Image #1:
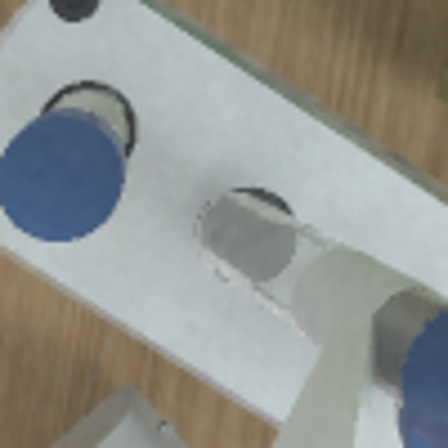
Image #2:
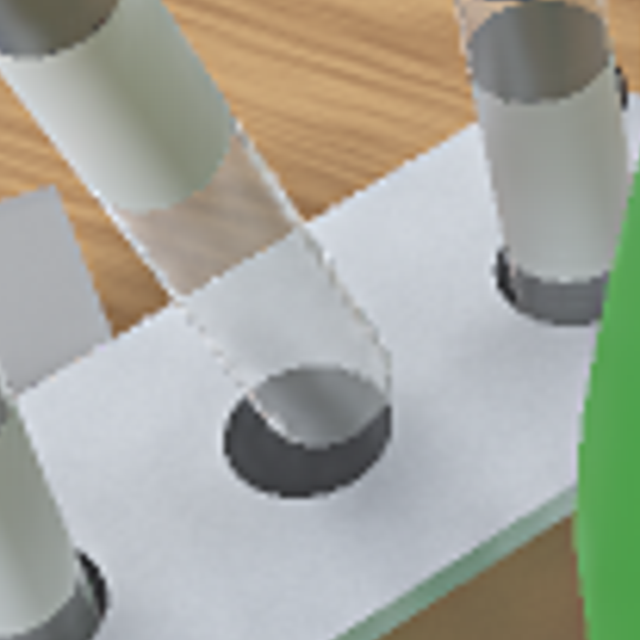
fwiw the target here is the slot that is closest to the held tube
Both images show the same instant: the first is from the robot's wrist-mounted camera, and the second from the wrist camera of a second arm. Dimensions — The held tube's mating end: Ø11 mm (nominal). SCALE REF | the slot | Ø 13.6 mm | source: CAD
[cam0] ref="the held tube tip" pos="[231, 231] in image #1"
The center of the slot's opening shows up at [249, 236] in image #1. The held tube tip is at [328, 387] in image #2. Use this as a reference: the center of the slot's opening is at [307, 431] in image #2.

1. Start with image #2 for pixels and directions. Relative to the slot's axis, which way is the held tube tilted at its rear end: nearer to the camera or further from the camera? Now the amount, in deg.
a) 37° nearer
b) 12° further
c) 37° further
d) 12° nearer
d
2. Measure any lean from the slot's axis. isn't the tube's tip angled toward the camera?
no
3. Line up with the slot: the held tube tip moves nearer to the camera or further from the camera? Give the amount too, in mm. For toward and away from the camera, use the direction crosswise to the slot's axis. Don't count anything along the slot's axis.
Nearer, 1.4 mm
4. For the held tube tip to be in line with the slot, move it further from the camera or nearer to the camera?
Nearer
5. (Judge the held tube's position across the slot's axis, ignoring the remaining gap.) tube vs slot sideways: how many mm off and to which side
2.5 mm, right
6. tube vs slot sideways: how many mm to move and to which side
2.5 mm, left
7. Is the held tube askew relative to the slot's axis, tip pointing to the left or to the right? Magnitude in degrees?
Right, 10°
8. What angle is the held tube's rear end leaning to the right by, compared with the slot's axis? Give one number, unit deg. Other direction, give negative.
-10
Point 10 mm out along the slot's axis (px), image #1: [252, 250]
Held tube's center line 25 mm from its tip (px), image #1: [292, 269]
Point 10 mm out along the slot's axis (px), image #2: [283, 350]
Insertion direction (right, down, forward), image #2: [0.08, 0.58, 0.81]
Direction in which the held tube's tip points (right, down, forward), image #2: [0.17, 0.36, 0.92]
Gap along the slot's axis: 2.9 mm
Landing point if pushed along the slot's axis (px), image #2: [334, 410]
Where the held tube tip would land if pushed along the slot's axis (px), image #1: [230, 227]
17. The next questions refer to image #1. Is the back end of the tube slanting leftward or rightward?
It slants rightward.
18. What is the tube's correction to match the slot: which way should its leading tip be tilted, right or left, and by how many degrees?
Right, 15 degrees
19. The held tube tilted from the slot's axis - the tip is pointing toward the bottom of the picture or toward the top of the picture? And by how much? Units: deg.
Up, 1°
